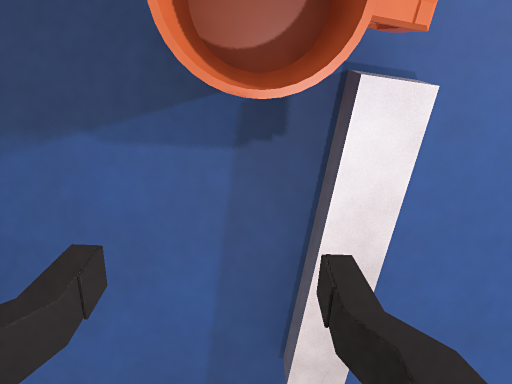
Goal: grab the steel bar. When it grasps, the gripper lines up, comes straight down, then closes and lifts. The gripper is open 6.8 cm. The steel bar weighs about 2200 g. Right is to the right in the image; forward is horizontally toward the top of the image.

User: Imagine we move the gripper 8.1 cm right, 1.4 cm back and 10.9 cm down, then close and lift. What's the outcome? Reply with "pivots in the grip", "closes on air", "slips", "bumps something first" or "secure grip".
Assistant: pivots in the grip
